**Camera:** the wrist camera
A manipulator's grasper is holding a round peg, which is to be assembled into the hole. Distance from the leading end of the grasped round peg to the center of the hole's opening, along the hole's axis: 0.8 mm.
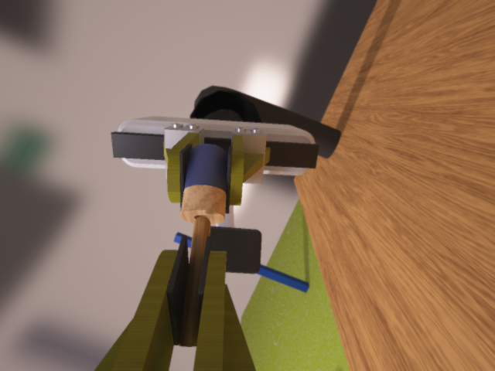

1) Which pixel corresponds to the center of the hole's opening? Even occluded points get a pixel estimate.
[202, 218]

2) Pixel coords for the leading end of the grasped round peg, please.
[203, 216]

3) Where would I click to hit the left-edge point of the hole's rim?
[194, 217]

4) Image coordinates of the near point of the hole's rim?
[203, 215]

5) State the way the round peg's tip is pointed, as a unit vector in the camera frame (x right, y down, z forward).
[0.02, -0.89, 0.45]

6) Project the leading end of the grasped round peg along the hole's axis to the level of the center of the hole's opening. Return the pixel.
[203, 214]

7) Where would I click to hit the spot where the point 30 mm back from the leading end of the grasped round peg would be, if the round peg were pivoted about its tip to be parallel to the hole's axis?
[191, 331]

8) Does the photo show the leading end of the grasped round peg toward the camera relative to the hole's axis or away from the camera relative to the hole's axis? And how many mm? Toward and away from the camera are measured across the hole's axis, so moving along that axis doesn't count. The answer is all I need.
Toward, 3.6 mm

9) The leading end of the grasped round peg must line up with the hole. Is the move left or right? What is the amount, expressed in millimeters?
Left, 0.1 mm
